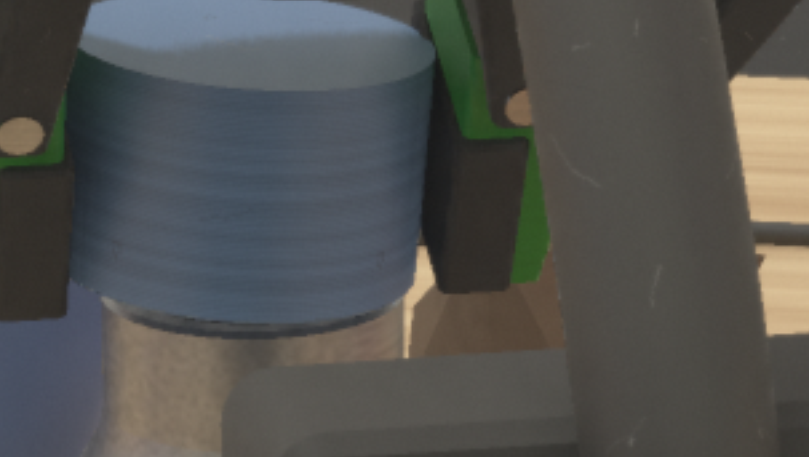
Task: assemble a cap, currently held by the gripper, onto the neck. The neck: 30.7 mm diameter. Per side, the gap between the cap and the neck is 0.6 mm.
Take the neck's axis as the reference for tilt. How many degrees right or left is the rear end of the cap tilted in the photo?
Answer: 5° right.

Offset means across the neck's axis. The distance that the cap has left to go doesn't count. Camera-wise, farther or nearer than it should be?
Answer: Nearer

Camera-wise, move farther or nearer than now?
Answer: Farther

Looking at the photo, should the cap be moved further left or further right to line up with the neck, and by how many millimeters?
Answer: Further right, 1.9 mm
